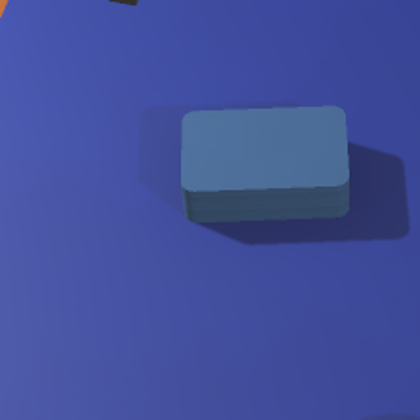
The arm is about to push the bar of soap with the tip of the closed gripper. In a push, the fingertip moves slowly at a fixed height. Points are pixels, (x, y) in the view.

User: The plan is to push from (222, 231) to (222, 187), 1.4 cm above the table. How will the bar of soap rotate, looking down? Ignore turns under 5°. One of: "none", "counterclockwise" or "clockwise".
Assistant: clockwise
